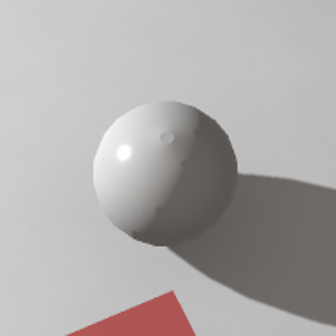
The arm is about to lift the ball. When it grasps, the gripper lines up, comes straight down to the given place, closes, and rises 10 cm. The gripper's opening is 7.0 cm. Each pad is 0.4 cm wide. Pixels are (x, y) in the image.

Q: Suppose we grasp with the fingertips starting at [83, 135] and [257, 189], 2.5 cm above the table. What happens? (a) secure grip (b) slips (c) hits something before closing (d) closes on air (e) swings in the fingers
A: a
